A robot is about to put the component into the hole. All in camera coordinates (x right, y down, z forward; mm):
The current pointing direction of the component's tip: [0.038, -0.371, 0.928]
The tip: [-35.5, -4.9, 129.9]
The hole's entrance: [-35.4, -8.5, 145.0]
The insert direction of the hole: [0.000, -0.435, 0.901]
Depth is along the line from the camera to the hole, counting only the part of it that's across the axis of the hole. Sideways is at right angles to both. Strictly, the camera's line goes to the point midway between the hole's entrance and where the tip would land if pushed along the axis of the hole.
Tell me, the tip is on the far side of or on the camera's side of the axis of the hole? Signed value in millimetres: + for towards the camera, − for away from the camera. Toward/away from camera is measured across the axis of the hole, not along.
2.7

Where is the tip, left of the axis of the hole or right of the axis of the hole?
Left

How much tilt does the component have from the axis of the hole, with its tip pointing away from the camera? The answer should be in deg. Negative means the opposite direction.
2

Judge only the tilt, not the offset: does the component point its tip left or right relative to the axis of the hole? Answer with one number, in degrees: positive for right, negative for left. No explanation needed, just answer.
4
